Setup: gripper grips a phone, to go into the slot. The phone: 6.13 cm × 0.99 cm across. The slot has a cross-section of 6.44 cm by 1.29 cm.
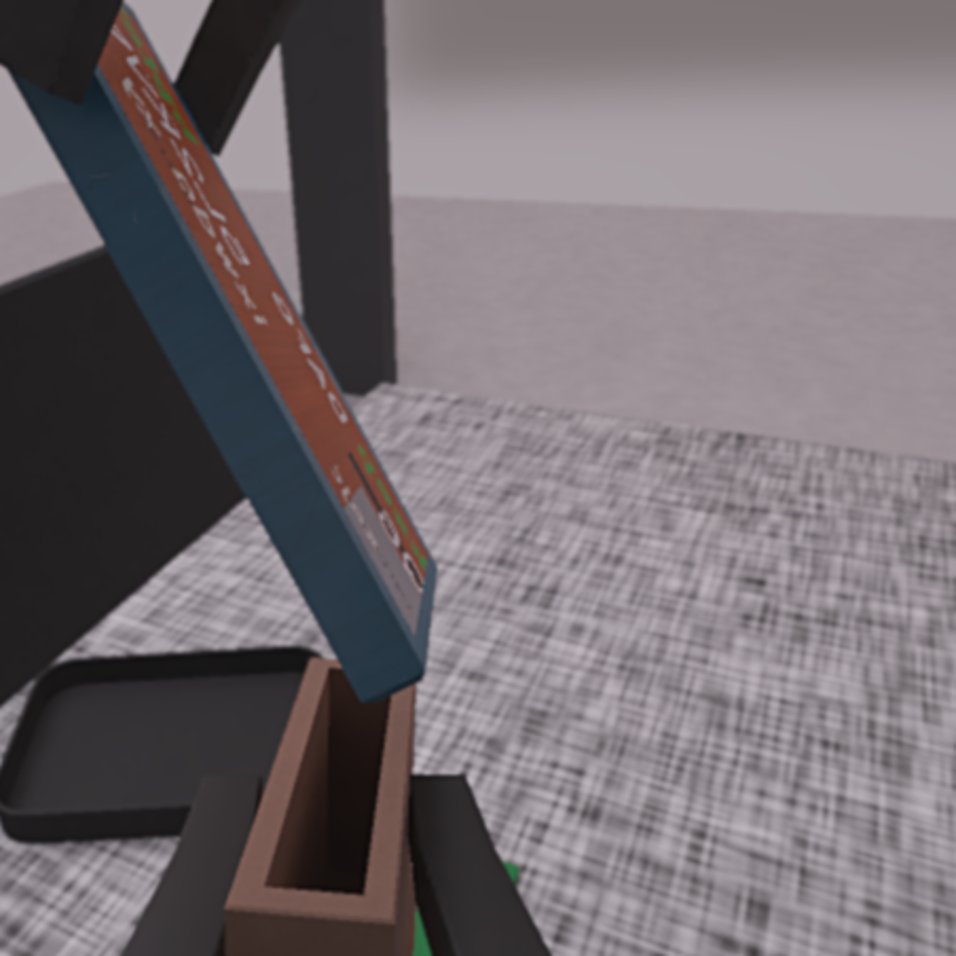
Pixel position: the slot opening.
[342, 757]

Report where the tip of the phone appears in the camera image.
[410, 628]

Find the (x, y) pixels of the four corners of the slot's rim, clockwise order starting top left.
[328, 667], [395, 671], [364, 895], [263, 887]

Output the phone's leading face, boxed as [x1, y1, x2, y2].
[375, 577, 435, 703]

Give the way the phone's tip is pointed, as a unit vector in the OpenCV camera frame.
[0.48, 0.87, 0.07]

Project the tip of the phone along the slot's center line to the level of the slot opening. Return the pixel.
[407, 725]

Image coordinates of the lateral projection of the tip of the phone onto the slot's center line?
[343, 655]

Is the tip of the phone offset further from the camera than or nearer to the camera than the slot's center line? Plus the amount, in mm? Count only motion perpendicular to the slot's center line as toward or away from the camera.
further, 11.0 mm

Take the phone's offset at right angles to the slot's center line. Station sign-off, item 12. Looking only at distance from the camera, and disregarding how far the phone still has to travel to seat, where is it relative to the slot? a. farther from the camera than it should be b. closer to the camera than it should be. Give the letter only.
a

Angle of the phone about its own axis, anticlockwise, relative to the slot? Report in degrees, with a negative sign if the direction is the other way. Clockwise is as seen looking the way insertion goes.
1

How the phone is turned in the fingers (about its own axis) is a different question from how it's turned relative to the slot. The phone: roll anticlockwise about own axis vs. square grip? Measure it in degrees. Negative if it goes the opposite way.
3

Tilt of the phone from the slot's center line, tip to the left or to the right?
right

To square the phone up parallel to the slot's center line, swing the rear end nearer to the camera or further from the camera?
nearer

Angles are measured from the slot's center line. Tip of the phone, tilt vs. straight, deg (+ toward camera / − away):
9°
